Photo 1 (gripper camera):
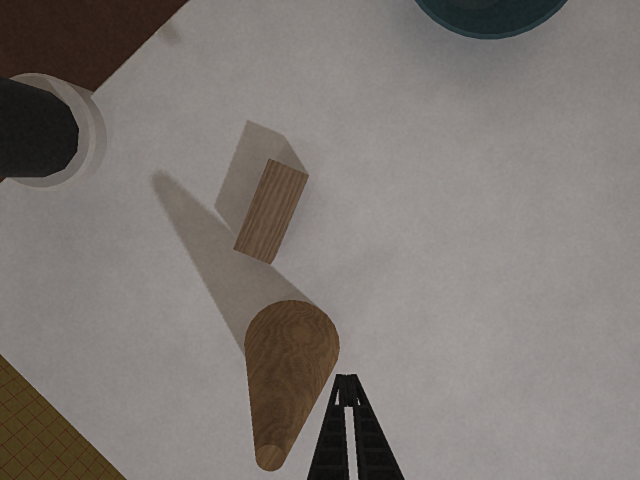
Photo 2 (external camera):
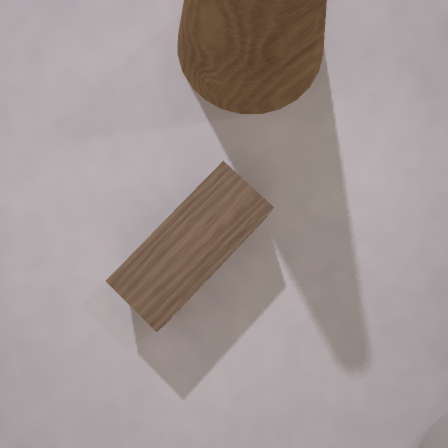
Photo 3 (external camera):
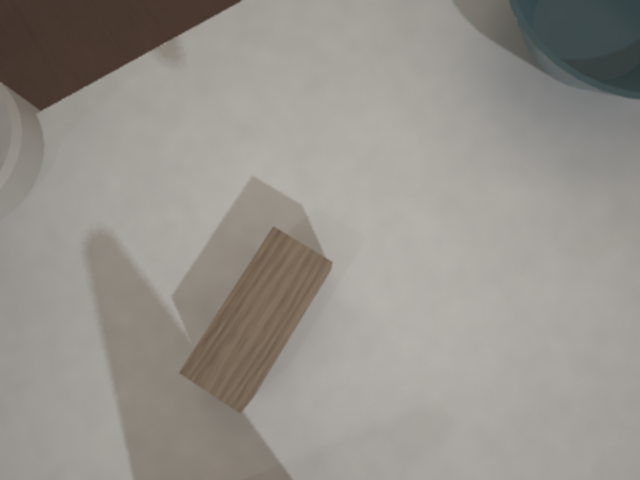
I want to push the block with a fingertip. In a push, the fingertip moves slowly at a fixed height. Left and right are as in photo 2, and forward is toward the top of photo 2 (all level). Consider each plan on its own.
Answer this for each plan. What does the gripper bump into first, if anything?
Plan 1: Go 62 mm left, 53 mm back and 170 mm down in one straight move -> Nothing
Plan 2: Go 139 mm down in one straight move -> Nothing
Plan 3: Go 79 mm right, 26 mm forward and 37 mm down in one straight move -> Nothing
